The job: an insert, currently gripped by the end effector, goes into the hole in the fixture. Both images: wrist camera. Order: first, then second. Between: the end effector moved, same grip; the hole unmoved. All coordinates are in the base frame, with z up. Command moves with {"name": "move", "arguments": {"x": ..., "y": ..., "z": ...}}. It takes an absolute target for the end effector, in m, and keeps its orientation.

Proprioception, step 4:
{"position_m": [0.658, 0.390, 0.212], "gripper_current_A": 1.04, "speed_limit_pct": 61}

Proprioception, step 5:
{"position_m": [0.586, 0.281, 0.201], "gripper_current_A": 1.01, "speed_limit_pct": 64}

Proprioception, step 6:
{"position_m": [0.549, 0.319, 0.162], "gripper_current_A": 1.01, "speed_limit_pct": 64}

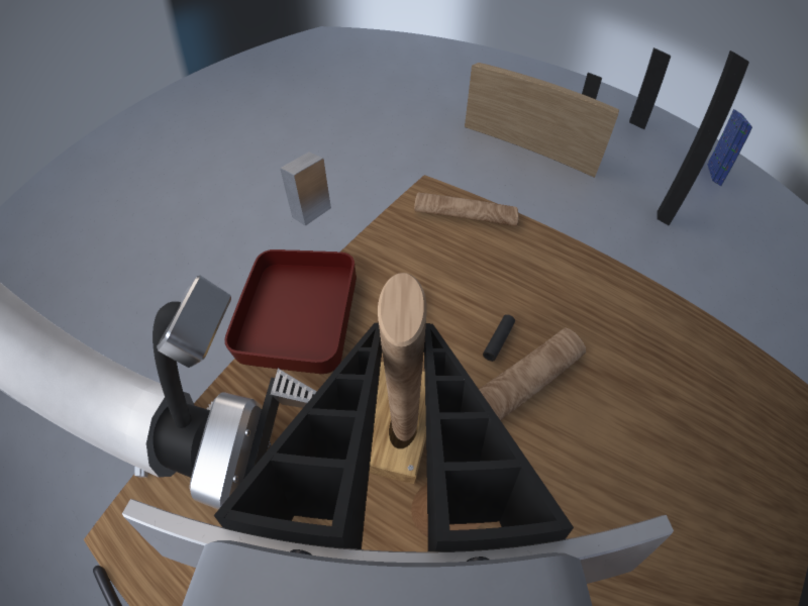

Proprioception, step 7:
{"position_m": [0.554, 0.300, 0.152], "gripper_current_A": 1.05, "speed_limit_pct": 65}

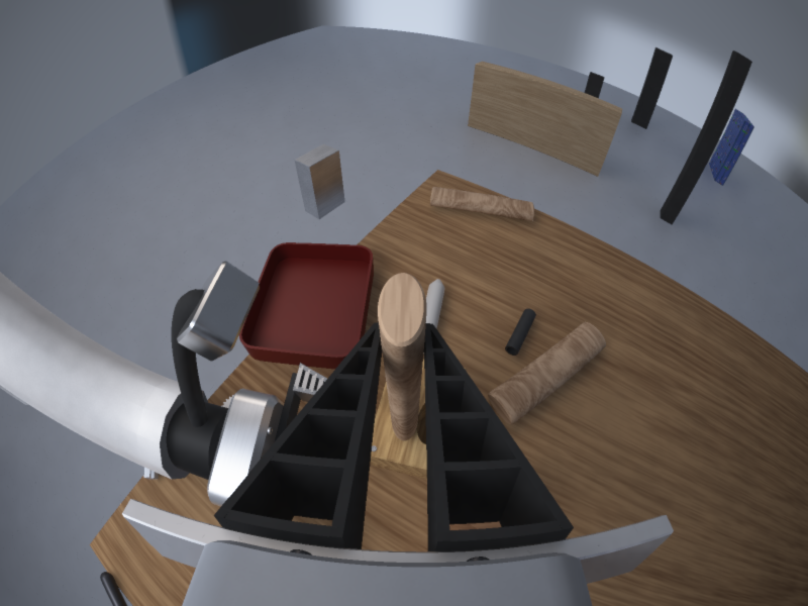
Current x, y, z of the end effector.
[0.554, 0.300, 0.152]
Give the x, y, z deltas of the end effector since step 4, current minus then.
[-0.104, -0.090, -0.060]
